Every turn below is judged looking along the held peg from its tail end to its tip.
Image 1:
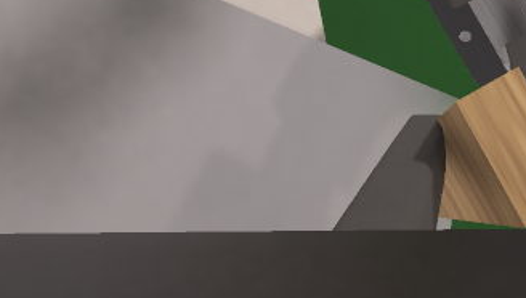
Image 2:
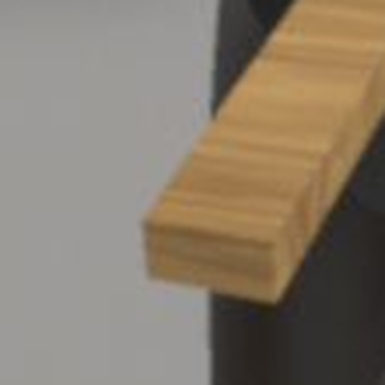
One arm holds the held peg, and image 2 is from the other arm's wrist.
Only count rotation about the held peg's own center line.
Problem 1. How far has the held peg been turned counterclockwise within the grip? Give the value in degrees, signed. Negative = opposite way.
30
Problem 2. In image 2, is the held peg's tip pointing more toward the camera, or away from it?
toward
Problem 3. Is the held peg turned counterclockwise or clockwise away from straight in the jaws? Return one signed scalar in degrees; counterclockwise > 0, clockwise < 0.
30
